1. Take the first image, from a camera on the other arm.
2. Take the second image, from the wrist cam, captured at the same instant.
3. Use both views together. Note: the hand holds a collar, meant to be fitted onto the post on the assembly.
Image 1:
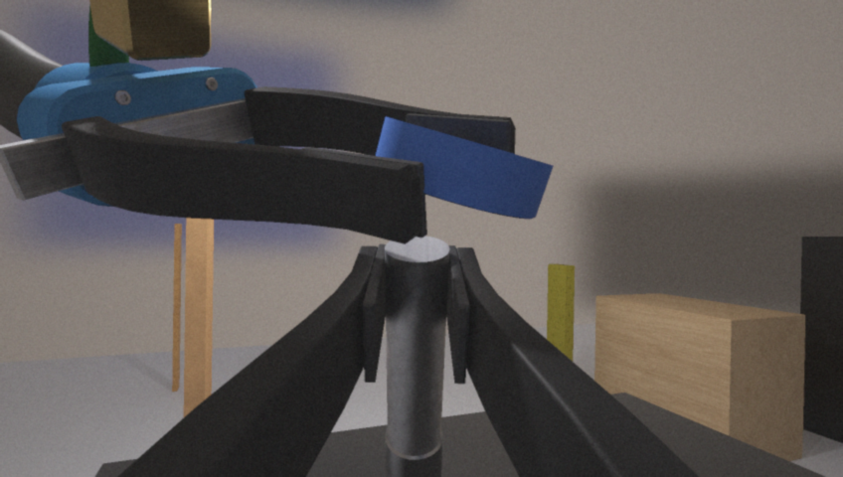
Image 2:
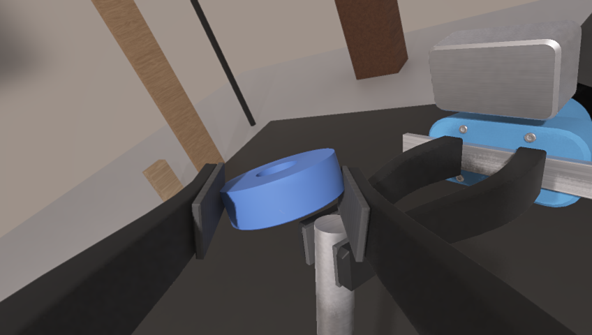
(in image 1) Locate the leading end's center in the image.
(453, 191)
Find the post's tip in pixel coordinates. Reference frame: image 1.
(417, 247)
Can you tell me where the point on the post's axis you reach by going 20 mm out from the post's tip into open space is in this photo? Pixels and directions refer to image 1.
(418, 161)
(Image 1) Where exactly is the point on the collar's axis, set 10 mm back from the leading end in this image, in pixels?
(465, 152)
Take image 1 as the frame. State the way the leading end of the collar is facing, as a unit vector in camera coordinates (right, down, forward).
[-0.27, 0.94, 0.22]
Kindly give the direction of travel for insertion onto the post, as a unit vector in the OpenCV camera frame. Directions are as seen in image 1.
[-0.02, 0.92, 0.39]
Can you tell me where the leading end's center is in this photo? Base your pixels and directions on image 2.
(288, 202)
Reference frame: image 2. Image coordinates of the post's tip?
(334, 223)
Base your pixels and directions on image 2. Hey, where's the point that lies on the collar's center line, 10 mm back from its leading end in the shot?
(279, 176)
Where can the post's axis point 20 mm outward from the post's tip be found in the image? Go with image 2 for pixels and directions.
(334, 170)
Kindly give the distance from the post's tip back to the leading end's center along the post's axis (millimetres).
9.2 mm
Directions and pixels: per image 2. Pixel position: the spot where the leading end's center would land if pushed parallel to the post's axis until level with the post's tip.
(289, 226)
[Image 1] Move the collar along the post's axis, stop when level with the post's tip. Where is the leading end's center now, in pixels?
(452, 226)
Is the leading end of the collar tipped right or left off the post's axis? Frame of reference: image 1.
Left
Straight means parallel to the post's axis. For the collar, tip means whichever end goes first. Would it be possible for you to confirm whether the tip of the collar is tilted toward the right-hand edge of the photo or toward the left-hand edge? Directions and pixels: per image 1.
It is tilted toward the left-hand edge.
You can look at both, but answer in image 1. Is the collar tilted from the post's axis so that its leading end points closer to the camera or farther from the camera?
Closer
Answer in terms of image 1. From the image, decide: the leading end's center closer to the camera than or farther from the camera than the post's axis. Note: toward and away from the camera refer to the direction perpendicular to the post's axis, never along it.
Farther
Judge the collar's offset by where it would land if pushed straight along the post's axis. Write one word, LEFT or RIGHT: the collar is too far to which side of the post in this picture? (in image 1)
RIGHT
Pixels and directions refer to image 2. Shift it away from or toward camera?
Away
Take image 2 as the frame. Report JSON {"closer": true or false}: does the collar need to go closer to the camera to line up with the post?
{"closer": false}
